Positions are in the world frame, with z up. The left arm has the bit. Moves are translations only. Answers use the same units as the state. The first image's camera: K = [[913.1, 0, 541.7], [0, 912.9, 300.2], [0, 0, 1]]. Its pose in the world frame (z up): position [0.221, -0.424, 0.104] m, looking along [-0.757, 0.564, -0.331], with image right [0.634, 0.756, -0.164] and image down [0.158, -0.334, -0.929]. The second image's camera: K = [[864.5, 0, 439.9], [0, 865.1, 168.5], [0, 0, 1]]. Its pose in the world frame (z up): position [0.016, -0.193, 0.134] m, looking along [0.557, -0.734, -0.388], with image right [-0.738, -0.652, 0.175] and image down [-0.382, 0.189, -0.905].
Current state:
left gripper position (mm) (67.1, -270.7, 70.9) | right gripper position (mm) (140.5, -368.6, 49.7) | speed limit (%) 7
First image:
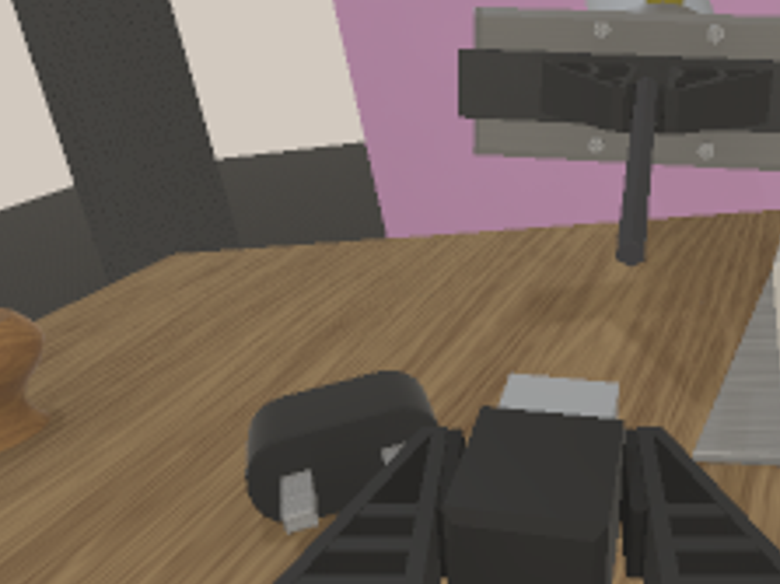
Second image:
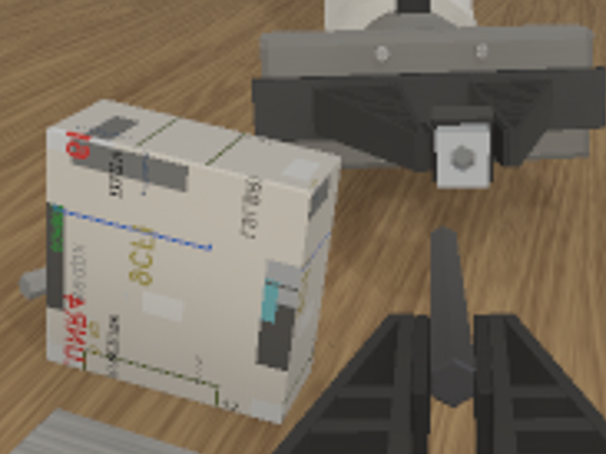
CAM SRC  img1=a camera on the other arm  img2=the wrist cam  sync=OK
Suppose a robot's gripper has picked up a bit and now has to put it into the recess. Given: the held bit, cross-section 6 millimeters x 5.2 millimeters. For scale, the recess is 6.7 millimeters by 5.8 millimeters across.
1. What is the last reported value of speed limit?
7%

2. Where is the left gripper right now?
(67.1, -270.7, 70.9)

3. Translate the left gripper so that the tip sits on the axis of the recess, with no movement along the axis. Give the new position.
(64.4, -273.3, 73.3)
